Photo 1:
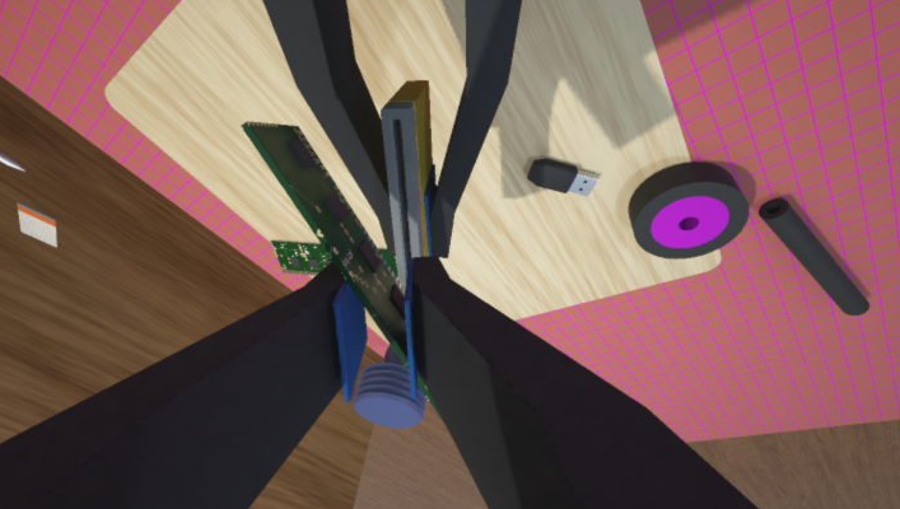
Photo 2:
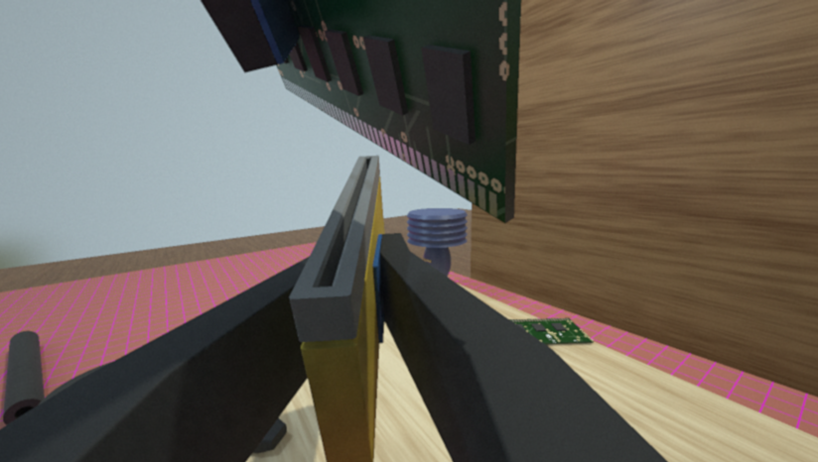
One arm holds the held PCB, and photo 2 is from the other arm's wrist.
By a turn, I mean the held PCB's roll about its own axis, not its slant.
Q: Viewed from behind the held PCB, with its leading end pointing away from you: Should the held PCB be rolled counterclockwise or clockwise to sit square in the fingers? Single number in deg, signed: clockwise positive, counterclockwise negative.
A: 27.9
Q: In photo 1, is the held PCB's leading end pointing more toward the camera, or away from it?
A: Away
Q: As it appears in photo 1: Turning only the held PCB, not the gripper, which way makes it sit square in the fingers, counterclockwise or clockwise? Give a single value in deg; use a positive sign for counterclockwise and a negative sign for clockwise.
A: -27.9
